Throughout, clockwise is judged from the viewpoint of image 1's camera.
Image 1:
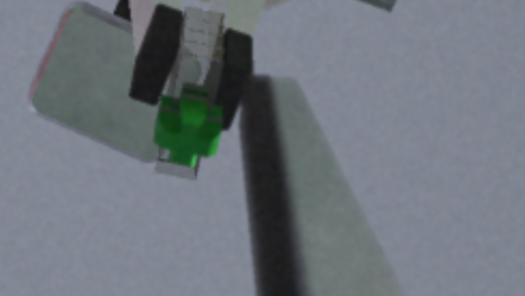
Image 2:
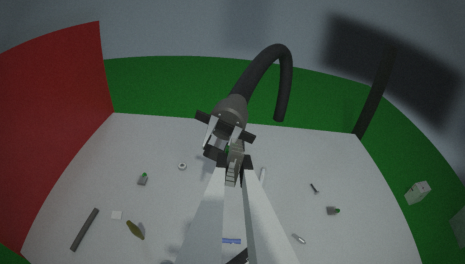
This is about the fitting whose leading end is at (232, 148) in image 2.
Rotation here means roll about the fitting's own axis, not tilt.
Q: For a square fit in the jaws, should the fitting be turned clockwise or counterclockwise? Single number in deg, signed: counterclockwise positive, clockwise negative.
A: -9
